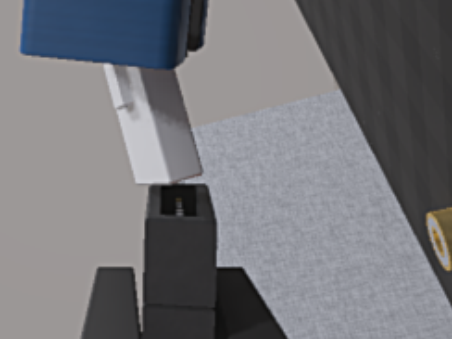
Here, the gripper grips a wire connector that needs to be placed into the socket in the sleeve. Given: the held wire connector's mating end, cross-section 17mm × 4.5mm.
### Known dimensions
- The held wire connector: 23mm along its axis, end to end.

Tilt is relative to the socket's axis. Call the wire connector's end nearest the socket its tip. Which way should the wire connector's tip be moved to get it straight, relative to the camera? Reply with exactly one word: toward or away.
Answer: away
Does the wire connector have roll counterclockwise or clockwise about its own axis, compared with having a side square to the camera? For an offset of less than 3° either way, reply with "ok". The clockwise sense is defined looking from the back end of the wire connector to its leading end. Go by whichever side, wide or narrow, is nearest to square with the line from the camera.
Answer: counterclockwise
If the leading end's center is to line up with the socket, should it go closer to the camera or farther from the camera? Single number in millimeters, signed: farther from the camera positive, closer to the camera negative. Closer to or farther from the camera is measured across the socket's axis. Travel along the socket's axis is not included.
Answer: 1.9
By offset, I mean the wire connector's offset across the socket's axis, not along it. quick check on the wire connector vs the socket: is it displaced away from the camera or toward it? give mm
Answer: toward the camera, 1.9 mm
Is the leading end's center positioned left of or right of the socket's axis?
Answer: left
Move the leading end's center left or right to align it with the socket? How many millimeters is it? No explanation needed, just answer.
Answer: right, 1.6 mm
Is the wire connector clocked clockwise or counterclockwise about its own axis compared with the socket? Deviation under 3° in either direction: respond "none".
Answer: counterclockwise
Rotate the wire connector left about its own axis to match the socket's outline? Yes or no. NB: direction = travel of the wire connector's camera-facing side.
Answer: yes
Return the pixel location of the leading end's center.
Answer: (167, 180)
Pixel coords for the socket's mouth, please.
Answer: (179, 198)
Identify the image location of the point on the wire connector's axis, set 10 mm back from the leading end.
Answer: (147, 105)
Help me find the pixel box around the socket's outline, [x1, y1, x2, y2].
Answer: [159, 183, 202, 217]
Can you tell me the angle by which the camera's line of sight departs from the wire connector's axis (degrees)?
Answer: 87°
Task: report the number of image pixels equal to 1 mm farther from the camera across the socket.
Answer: 1.8
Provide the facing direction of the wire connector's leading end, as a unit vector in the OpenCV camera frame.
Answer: [0.25, 0.96, -0.10]
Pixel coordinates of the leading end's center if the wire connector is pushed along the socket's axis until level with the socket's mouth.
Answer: (167, 201)
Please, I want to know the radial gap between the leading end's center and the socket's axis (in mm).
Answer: 2.5 mm
